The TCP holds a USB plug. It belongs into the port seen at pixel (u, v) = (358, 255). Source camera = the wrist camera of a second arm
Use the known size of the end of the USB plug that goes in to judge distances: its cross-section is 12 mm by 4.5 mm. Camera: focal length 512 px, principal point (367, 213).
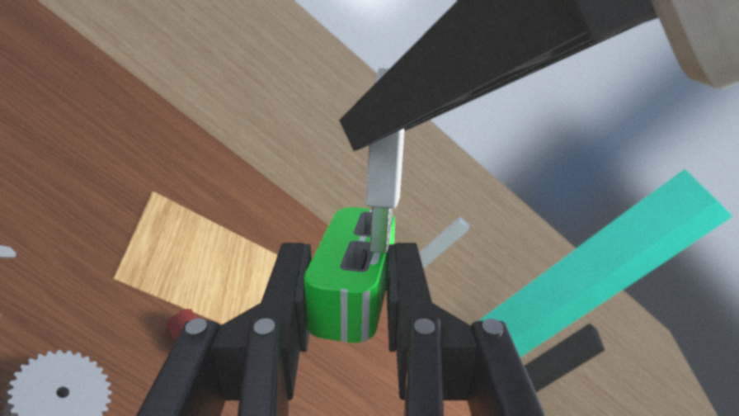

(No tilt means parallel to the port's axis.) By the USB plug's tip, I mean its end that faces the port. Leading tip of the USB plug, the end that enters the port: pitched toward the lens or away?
Toward the lens
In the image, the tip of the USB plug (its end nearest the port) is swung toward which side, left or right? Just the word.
left
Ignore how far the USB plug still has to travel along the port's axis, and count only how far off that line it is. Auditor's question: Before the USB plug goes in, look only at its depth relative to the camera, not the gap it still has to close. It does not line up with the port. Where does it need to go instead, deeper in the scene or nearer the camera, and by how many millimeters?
Nearer the camera, 3 mm
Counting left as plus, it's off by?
-6 mm
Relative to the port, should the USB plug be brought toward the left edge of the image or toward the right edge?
It should be brought toward the left edge.
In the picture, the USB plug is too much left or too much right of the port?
Too much right
